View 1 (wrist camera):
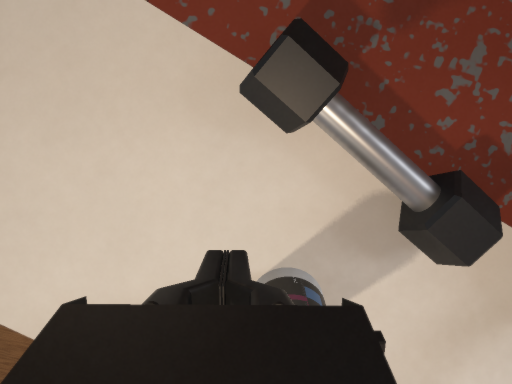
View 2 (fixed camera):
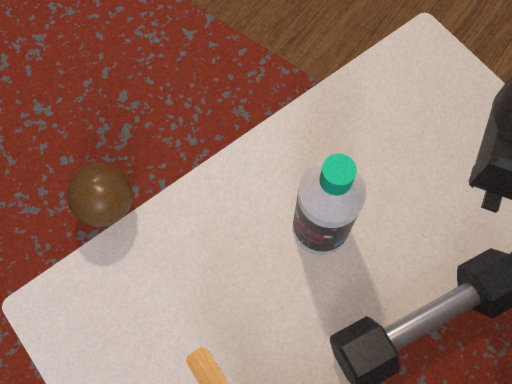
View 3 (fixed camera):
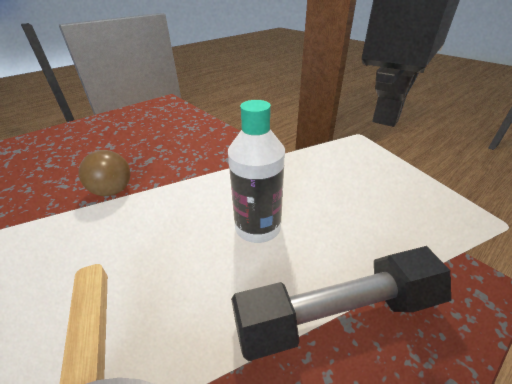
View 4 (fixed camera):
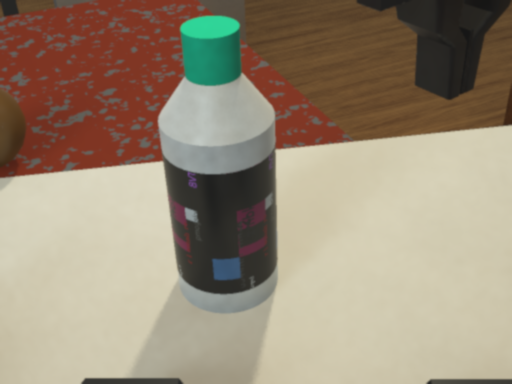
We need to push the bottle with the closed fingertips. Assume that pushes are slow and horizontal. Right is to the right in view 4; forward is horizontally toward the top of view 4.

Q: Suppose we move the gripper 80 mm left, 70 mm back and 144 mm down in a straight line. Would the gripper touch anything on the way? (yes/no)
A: yes
